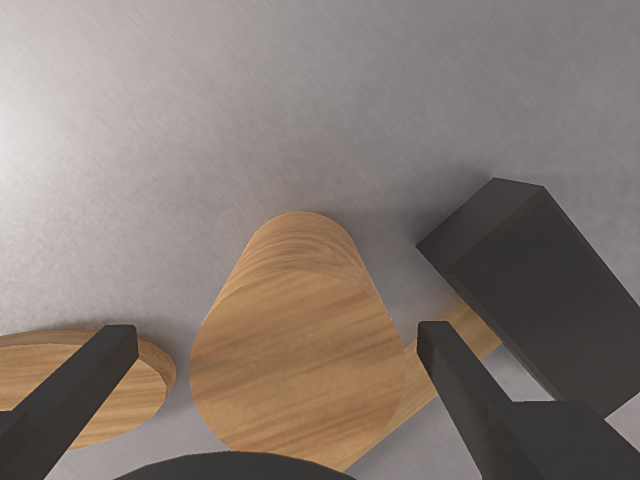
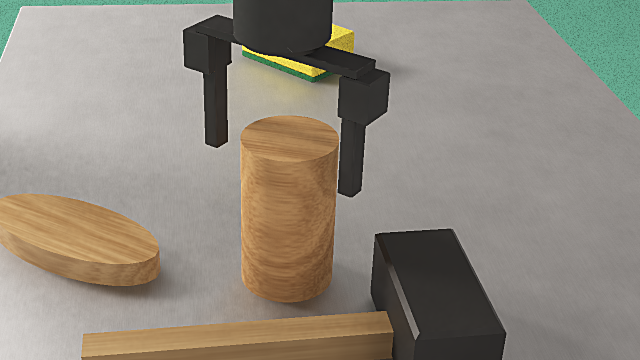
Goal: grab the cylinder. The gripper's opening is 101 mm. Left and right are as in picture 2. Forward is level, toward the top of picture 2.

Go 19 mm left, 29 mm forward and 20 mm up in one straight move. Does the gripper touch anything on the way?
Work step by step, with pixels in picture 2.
Path of the gripper's tip: (280, 165) to (256, 120)
Height above the table: 90 mm to 110 mm
After 13 mm, a finger hits the cylinder at (330, 174).
Answer: Yes
